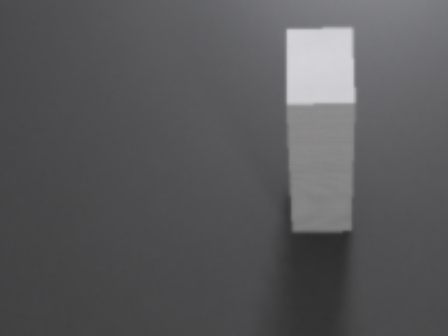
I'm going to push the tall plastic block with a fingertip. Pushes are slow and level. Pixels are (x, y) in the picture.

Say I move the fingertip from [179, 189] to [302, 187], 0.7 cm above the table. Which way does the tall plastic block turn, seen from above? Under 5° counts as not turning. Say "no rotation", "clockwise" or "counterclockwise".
no rotation
